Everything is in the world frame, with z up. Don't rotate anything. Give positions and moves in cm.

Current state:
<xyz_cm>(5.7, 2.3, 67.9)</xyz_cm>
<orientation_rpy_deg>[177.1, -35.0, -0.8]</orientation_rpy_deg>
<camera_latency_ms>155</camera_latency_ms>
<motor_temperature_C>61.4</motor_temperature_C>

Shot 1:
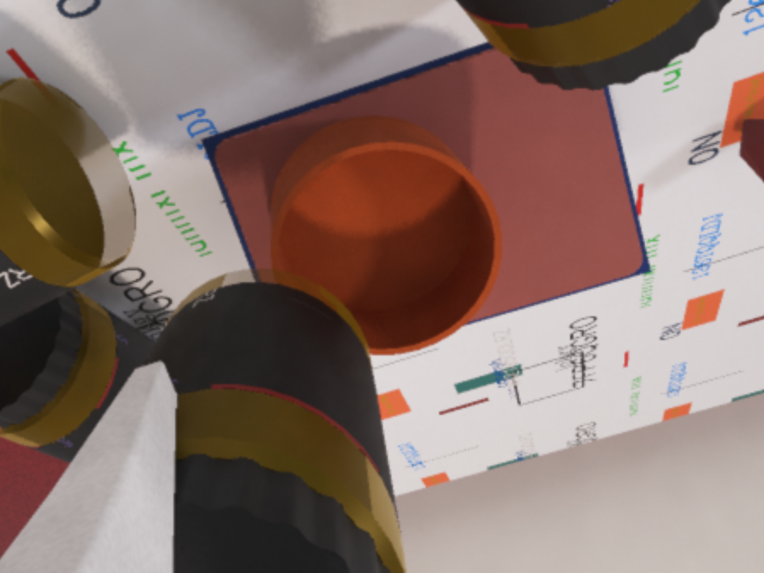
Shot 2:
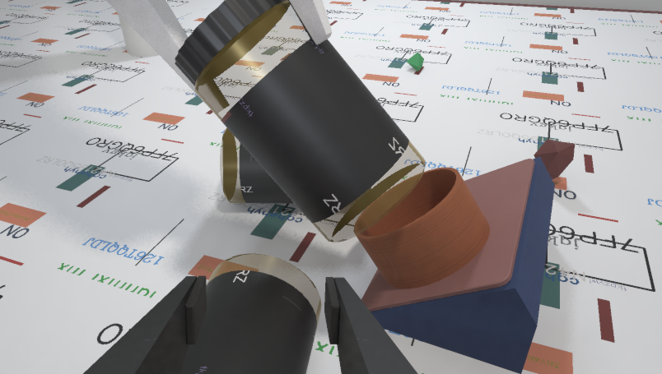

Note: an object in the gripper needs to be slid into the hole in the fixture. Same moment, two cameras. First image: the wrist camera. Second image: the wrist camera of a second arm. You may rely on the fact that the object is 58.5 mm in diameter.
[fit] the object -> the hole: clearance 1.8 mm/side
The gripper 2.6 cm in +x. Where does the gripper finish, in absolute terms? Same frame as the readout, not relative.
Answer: (8.3, 2.3, 67.9)
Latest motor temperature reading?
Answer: 61.4 C
